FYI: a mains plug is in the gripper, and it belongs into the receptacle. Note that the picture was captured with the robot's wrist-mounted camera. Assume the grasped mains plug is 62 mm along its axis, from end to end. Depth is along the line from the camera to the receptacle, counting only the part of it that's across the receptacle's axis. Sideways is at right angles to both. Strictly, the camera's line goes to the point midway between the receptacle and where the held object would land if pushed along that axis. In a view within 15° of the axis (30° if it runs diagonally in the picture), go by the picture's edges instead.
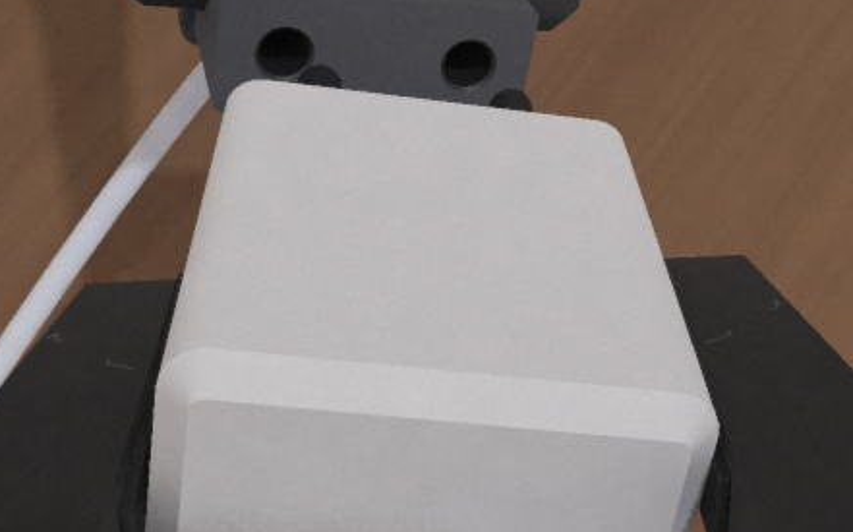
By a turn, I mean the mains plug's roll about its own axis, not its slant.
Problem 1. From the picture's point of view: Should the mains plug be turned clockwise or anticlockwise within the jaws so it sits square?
anticlockwise
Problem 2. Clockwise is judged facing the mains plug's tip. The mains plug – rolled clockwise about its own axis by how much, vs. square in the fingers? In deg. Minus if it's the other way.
-10
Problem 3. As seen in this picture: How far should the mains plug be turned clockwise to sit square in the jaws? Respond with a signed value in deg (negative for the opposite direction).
-10
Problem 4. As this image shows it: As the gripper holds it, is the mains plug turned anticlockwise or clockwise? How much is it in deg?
clockwise, 10°
